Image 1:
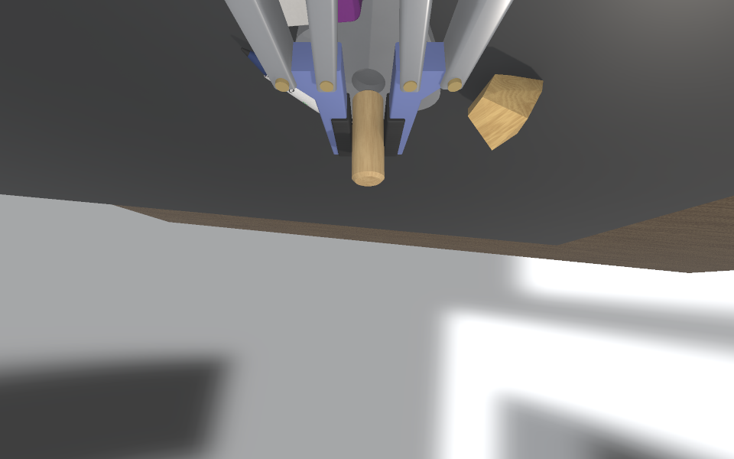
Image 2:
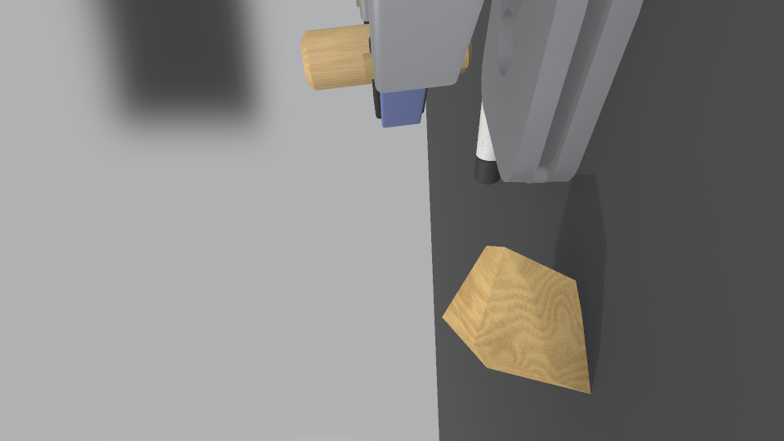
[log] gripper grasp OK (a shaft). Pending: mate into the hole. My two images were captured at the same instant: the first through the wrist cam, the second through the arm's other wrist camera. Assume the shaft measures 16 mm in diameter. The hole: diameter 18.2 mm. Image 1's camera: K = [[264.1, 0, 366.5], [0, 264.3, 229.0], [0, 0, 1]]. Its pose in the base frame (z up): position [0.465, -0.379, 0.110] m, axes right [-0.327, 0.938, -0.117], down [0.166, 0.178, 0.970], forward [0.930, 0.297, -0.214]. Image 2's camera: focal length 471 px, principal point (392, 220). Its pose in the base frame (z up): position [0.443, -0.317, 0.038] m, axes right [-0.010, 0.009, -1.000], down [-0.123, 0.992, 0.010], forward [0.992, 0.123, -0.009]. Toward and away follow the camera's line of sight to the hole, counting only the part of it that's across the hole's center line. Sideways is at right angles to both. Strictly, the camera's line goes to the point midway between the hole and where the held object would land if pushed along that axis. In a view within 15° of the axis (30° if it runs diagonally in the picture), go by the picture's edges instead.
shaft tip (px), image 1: (367, 98)
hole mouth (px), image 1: (368, 82)
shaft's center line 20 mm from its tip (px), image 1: (367, 133)
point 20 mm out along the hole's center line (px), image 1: (364, 115)
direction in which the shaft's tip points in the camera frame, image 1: [0.00, -0.98, 0.21]
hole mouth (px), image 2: (505, 43)
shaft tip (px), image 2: (466, 43)
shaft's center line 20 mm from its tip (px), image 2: (396, 51)
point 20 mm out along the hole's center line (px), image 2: (435, 43)
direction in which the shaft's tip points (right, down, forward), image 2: [0.99, -0.13, 0.03]
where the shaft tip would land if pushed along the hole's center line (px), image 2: (506, 42)
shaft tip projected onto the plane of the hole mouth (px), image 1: (370, 79)
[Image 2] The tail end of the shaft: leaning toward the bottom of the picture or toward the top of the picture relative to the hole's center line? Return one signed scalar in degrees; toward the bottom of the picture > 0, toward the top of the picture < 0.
6
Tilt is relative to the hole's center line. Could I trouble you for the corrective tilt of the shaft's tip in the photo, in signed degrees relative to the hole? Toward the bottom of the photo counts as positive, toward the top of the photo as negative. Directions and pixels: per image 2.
+6°
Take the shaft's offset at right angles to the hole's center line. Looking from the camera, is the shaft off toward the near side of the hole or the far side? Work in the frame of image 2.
Near side
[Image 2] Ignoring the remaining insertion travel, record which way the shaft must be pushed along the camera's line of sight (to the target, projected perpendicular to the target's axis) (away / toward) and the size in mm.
Away, 2 mm
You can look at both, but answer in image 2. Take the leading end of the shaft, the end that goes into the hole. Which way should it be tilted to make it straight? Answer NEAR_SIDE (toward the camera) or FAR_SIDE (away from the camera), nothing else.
NEAR_SIDE
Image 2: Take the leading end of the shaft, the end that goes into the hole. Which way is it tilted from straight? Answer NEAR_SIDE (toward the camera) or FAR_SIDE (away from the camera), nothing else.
FAR_SIDE
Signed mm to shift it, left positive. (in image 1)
1 mm
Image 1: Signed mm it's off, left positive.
-1 mm
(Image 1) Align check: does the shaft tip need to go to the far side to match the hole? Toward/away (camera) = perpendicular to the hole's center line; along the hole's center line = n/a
yes
